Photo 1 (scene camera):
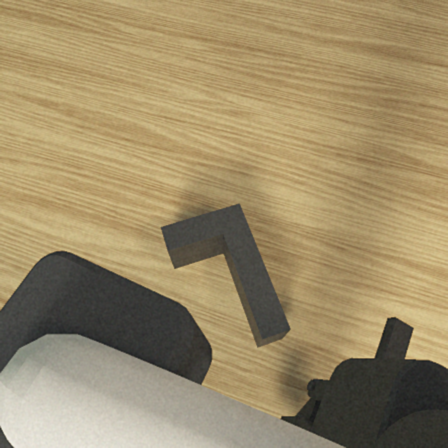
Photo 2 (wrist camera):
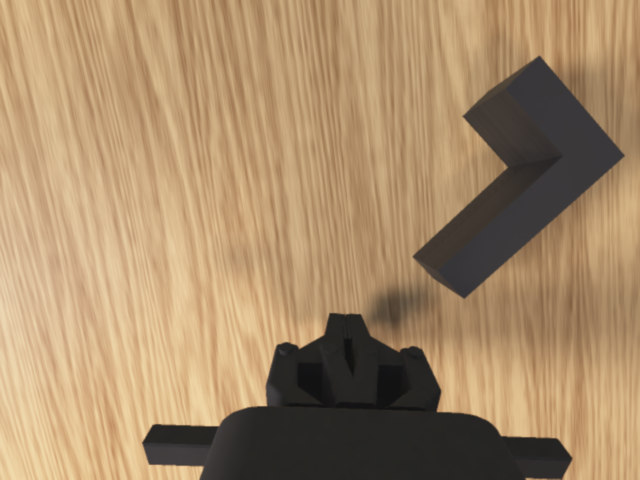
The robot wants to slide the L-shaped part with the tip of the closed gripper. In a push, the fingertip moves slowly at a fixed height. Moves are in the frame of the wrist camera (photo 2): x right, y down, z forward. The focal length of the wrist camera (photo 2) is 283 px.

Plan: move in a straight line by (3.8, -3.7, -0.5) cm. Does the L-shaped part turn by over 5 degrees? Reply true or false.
false

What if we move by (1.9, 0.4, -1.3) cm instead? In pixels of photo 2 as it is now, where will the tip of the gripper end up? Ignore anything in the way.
(395, 358)
